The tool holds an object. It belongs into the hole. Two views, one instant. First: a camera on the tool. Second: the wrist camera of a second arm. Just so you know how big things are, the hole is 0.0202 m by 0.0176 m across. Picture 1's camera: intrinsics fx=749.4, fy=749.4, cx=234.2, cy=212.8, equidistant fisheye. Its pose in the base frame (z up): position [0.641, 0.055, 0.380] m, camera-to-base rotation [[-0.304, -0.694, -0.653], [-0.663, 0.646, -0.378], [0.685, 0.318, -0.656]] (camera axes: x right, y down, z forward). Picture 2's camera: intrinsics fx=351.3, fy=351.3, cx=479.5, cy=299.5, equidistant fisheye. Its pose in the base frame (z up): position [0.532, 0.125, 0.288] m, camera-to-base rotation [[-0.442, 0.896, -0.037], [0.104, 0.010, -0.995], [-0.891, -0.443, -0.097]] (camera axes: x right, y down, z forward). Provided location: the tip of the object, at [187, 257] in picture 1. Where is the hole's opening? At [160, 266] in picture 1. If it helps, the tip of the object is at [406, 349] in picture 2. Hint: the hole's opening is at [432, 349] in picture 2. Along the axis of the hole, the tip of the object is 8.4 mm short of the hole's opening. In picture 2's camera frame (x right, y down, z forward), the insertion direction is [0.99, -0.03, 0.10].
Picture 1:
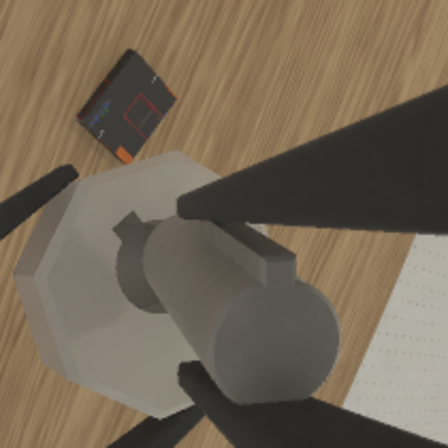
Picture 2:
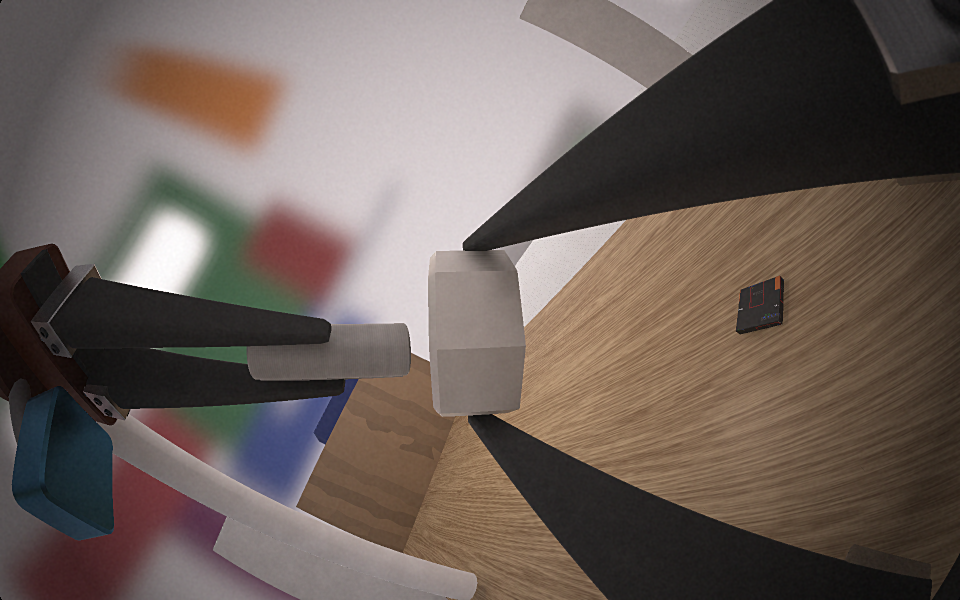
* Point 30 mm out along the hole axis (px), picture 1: [235, 270]
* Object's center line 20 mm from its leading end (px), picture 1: [216, 286]
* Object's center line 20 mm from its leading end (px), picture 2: [342, 351]
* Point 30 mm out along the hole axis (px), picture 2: [338, 351]
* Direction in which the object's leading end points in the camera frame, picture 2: [0.93, 0.00, 0.38]
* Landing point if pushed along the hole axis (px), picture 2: [433, 348]
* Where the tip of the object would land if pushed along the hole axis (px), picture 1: [169, 257]

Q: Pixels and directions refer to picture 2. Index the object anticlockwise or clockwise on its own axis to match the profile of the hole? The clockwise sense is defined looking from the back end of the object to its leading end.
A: Anticlockwise

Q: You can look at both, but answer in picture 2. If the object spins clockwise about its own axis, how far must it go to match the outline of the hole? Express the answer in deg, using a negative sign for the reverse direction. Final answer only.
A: -37

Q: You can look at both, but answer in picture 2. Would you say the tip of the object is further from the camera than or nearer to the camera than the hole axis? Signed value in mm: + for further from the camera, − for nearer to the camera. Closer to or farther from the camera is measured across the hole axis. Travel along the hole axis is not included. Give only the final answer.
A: 2.5

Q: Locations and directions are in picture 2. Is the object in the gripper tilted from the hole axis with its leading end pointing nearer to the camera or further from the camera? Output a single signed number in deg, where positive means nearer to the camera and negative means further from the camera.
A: -16
